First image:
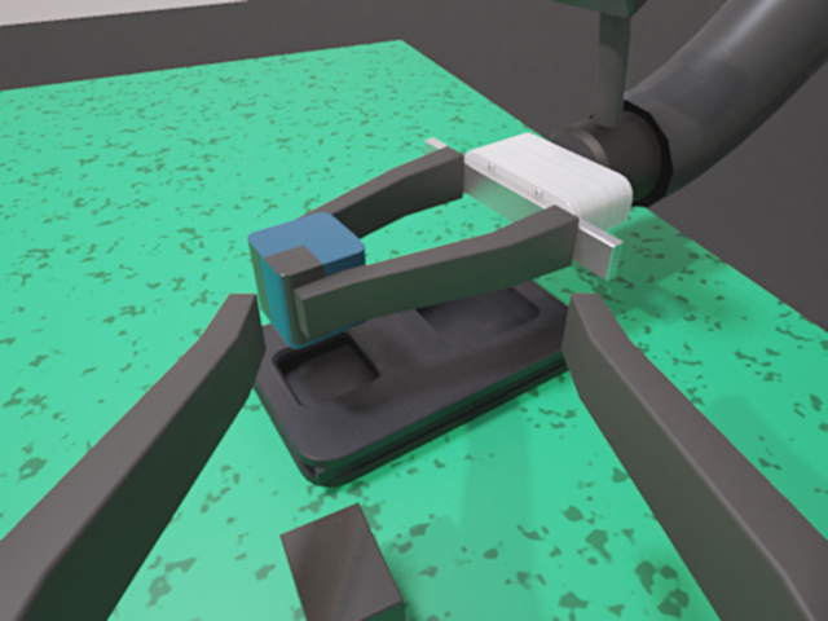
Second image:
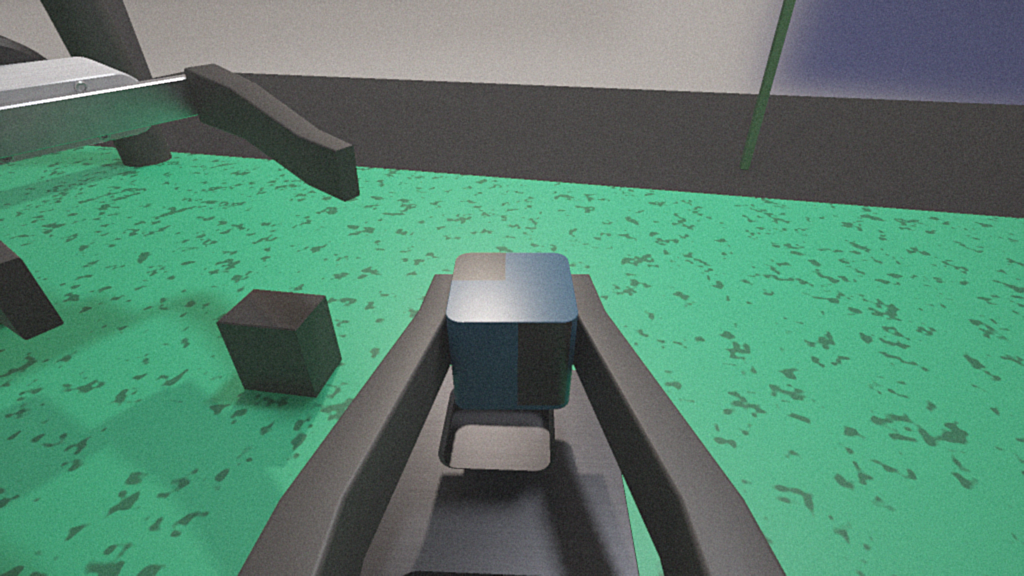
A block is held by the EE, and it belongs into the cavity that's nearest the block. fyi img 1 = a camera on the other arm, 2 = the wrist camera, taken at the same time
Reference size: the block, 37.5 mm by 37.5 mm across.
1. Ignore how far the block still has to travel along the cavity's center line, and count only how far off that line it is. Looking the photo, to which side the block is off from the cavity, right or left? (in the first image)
Left
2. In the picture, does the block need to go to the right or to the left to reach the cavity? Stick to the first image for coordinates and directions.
It needs to go to the right.
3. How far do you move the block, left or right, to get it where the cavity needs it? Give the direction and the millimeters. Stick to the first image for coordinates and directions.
2.0 mm right
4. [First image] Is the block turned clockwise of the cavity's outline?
No.
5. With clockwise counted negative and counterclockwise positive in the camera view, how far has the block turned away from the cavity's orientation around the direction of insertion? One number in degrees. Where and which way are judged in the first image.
+2°
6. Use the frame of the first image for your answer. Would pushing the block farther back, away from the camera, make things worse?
Yes
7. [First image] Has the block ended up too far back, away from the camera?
Yes
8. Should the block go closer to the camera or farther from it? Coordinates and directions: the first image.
Closer
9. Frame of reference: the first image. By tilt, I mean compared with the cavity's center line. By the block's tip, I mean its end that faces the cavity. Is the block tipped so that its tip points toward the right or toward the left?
Its tip points toward the left.
